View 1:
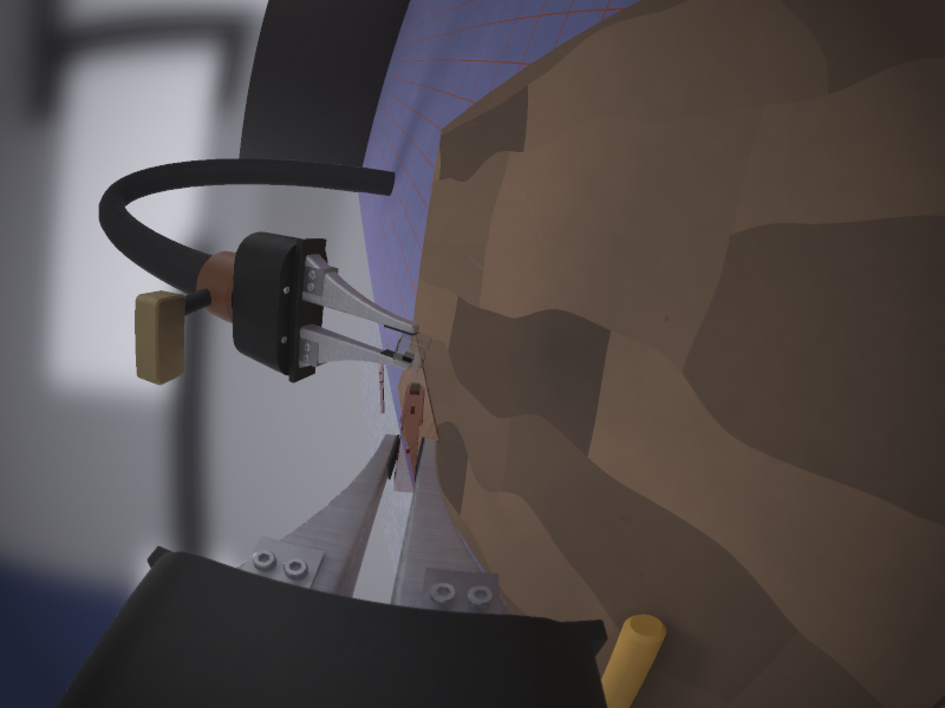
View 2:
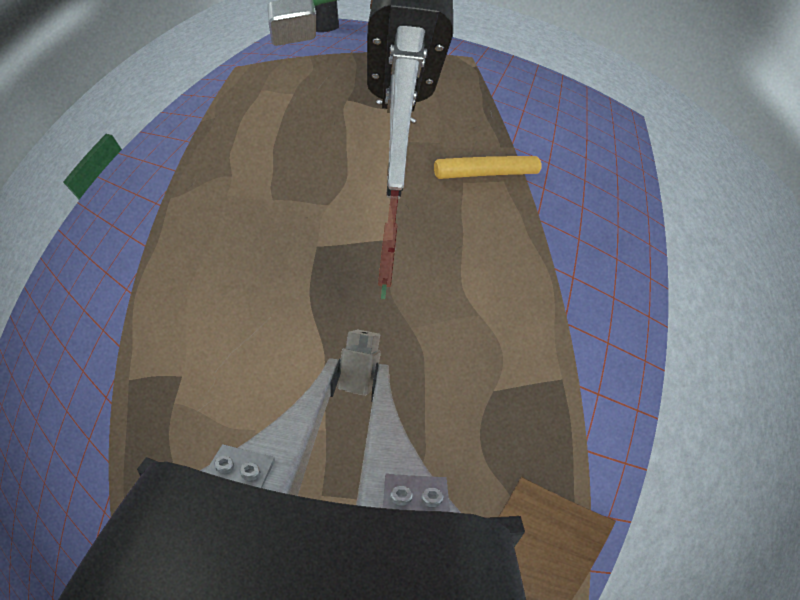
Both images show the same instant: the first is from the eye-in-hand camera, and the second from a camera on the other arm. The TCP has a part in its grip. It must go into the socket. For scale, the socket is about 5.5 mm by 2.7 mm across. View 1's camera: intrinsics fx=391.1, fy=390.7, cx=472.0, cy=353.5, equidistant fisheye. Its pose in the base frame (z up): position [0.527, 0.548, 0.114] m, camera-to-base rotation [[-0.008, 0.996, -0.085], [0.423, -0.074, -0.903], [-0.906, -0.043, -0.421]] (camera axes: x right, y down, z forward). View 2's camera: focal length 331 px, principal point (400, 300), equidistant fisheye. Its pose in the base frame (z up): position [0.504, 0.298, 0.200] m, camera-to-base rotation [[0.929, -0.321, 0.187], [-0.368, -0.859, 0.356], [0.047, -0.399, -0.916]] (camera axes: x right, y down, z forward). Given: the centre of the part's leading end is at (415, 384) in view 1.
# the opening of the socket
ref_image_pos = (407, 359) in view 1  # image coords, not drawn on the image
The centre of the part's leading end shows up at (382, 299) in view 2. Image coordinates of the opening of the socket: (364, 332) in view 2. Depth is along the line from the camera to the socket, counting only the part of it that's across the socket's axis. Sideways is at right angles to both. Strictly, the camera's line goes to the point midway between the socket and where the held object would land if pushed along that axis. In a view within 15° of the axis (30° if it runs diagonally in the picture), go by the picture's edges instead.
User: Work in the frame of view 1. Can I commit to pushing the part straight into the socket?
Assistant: No. Swing the part's back end 6° left and 5° to the far side, pivoting on its leading end. Roll it 15° clockwise, as seen from its back end. Shift the part 9 mm left and 3 mm to the near side. Then slide it straight in.

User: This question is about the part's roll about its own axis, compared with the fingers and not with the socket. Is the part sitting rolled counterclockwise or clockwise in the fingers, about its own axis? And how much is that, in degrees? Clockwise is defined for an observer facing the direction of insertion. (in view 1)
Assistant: Hard to tell from this view: somewhere between 14° clockwise and 17° counterclockwise. I'd look again from closer, or from another side.
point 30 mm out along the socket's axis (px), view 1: (395, 384)
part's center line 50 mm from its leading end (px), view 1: (409, 437)
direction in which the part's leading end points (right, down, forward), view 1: [-0.08, -0.35, 0.93]
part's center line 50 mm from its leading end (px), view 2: (393, 200)
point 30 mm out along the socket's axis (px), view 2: (375, 266)
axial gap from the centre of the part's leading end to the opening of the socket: 16 mm
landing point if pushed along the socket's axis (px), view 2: (377, 332)
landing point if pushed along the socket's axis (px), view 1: (420, 371)
